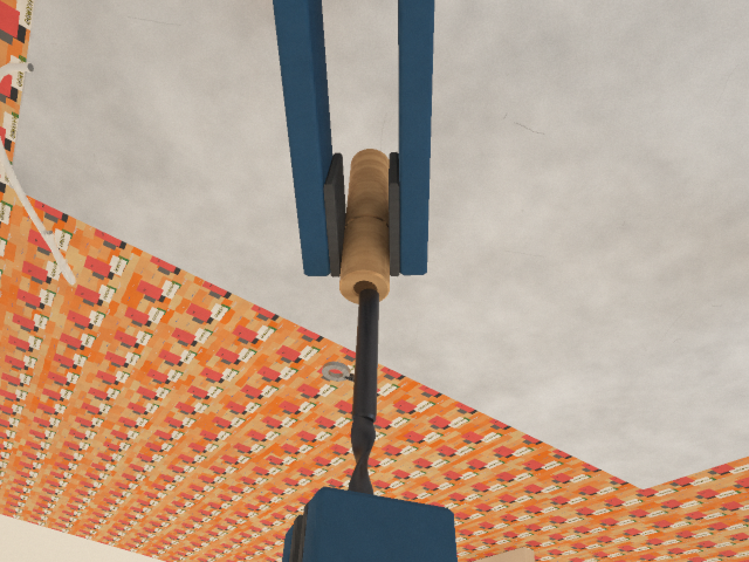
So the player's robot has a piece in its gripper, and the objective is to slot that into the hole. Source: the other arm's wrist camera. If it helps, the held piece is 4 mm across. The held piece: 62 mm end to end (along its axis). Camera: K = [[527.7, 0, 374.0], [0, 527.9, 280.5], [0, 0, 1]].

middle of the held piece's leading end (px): (369, 294)
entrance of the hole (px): (364, 289)
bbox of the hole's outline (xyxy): [353, 282, 375, 296]
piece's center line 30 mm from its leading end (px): (363, 434)
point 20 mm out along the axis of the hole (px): (360, 375)
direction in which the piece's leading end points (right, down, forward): [0.02, -0.72, 0.69]
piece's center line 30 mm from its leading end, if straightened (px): (363, 433)
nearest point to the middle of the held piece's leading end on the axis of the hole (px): (364, 290)
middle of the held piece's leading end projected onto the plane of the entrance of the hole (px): (369, 293)
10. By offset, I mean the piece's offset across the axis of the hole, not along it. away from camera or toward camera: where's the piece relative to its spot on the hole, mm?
away from camera, 1 mm
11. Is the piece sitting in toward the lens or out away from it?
out
